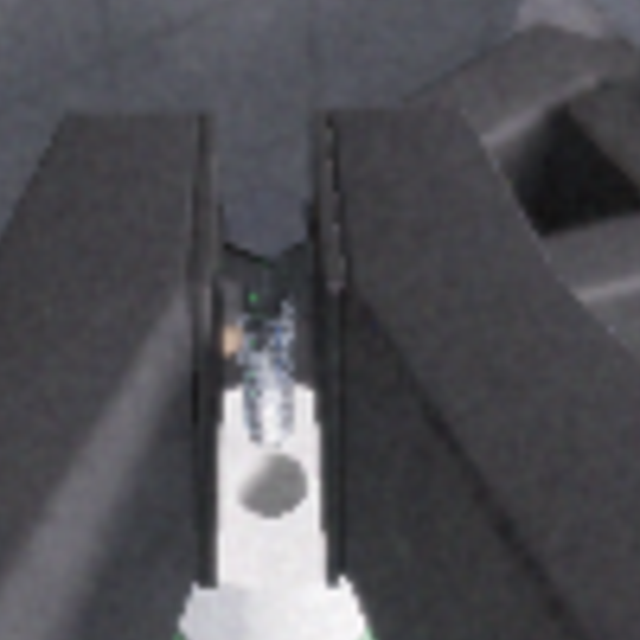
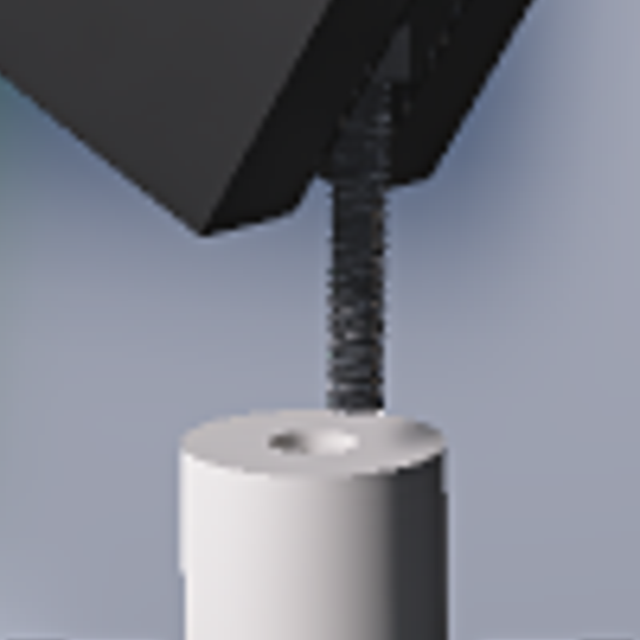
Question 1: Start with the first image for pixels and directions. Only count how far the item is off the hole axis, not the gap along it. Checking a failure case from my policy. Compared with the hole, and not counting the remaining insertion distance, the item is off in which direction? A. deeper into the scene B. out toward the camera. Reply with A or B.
A
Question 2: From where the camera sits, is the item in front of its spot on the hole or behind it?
behind
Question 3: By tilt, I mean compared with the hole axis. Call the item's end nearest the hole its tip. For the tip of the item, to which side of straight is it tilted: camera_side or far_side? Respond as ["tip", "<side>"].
["tip", "camera_side"]
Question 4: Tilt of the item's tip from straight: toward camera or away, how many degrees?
Toward, 2°
